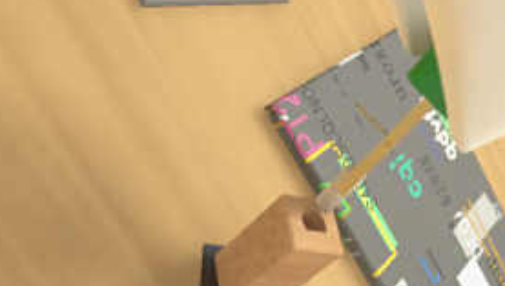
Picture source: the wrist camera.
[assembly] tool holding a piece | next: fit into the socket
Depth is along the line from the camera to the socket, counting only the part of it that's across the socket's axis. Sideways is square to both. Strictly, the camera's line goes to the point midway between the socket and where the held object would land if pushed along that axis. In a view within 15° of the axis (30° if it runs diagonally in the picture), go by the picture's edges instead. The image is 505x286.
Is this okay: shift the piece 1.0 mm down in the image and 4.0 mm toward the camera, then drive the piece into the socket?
Not yet. Tilt the piece's tail end 5° down in the image and 5° toward the camera, pivoting on its tip. Twist it 42° clockwise, as seen from its tail end. Then make that move, and push it straight in.
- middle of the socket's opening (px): (314,223)
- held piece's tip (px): (326,205)
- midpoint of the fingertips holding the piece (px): (460,82)
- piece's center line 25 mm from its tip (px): (420,110)
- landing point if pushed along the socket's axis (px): (322,209)
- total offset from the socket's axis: 4.1 mm
